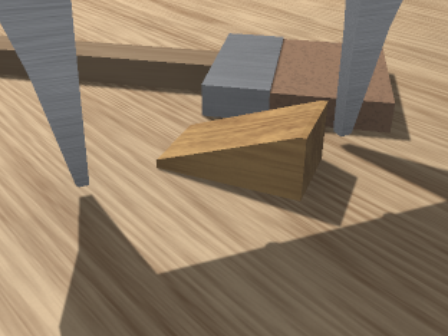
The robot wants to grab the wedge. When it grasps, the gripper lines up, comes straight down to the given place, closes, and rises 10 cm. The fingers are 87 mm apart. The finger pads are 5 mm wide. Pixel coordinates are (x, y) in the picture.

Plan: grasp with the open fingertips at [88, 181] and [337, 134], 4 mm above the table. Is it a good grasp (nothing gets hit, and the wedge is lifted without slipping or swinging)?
Yes
